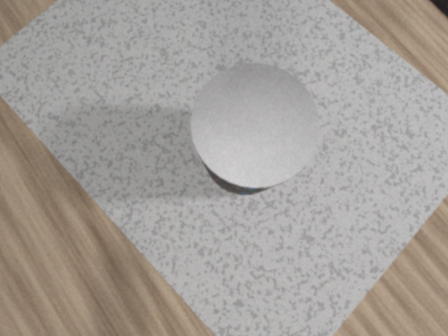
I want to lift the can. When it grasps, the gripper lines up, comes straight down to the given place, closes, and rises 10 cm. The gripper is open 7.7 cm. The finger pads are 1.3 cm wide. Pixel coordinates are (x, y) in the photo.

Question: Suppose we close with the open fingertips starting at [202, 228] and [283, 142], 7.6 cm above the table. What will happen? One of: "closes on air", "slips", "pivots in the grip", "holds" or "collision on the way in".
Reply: collision on the way in
